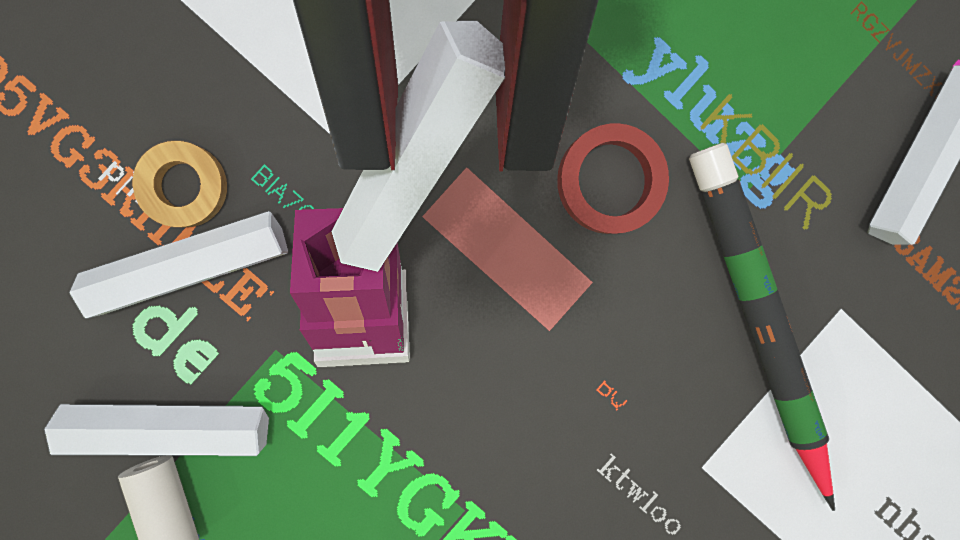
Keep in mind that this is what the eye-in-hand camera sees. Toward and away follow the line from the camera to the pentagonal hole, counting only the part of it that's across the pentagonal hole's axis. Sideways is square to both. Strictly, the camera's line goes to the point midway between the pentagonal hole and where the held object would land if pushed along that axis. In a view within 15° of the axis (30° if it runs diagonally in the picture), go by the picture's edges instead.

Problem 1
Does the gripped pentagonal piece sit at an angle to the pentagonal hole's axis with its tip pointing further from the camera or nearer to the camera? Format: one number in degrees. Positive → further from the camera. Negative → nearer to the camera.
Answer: -2
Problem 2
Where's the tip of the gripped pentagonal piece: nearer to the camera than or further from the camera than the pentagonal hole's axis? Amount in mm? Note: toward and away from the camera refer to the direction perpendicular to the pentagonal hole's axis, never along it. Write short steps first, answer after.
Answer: Tip at (359, 247), pentagonal hole at (338, 248)
Gap along the axis ≈ 4.3 mm
Pushed straight in, it lands at (362, 256)
Its miss has a component of 14.5 px nearer to the camera
Scale that way ≈ 3.6 px/mm
Offset = 14.5 / 3.6 = 4.0 mm
=> Nearer, 4.0 mm
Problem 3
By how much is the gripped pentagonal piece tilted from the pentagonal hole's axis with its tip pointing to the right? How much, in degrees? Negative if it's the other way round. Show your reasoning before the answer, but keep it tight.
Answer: Tip at (359, 247)
50 mm back along its center line: (452, 90)
If it were straight, that would be at (319, 108)
The difference has a component of 136.8 px to the right
At about 5.74 px/mm, that's 136.8 / 5.74 = 23.8 mm
Its tail end leans asin(23.8 / 50) = 28° that way, so its tip points to the left
=> -28
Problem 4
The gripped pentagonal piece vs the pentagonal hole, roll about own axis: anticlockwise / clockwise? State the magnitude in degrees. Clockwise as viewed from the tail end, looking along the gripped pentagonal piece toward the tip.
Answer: Clockwise, 3 deg
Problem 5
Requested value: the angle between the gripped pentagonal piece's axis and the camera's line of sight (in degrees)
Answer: 42 deg
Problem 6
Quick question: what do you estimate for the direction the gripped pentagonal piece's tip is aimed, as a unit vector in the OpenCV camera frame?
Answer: [-0.47, 0.55, 0.69]
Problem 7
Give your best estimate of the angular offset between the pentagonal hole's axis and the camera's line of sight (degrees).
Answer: 29 deg
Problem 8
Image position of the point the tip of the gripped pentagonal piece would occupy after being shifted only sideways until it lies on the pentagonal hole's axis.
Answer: (335, 239)
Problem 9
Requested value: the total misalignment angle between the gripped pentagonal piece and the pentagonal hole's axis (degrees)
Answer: 29 deg
